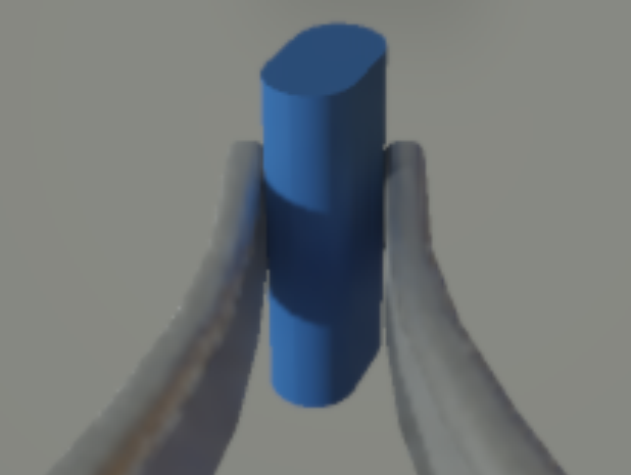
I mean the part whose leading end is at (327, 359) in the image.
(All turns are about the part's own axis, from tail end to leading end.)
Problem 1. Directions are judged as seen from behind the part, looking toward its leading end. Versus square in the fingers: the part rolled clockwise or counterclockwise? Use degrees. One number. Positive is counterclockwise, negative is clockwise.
-23

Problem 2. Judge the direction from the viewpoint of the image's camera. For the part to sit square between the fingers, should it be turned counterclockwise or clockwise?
Counterclockwise
